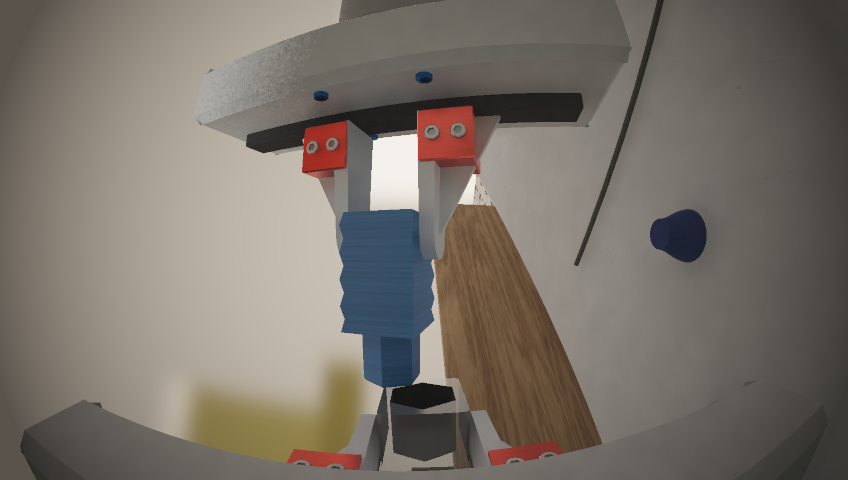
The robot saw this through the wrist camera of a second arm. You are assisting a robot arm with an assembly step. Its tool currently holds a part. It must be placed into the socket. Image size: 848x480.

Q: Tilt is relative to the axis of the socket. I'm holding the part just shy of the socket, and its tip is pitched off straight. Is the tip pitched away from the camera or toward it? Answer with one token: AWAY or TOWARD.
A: AWAY

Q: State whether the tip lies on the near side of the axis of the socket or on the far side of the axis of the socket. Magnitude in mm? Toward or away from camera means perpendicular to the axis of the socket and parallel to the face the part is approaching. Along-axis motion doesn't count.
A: 11 mm to the far side

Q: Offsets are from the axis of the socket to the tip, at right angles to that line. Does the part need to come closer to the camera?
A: Yes.

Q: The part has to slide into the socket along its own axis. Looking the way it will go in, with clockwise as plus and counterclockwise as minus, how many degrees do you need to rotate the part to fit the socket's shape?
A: -15°

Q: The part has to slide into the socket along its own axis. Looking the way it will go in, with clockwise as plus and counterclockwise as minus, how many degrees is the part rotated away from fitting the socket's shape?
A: +15°

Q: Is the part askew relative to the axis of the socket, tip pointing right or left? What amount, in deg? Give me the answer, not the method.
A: 1 deg left
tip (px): (392, 377)
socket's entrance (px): (422, 394)
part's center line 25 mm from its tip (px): (390, 308)
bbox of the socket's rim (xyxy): [390, 383, 455, 408]
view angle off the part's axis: 68 deg
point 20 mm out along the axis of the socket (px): (420, 335)
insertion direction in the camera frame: [0.03, 1.00, -0.08]
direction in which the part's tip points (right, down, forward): [0.01, 1.00, -0.04]
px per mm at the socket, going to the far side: 1.2
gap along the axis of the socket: 2 mm
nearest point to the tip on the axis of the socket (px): (422, 387)
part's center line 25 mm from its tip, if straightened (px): (389, 308)
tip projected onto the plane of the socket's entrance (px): (392, 384)
